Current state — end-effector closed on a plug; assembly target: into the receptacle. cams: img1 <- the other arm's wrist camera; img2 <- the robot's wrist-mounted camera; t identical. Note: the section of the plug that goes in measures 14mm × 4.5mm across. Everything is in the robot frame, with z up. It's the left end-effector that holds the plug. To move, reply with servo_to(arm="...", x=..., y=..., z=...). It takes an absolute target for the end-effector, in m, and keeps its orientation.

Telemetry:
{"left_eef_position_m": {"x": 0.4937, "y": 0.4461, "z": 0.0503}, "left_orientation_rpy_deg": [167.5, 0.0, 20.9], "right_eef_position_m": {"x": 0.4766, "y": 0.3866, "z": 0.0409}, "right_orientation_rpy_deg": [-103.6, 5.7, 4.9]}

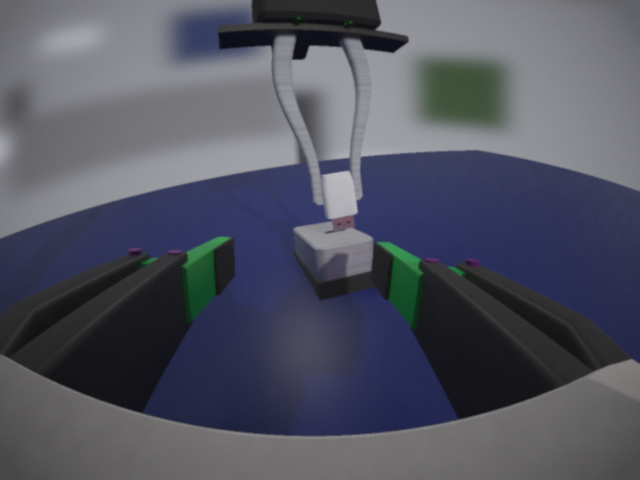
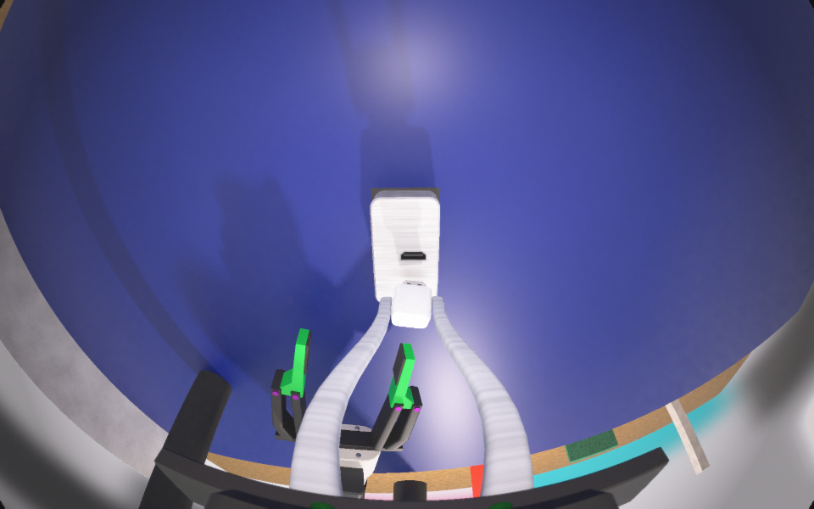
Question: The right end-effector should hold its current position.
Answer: servo_to(arm="right", x=0.4766, y=0.3866, z=0.0409)

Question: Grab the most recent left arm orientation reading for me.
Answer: [167.5, 0.0, 20.9]
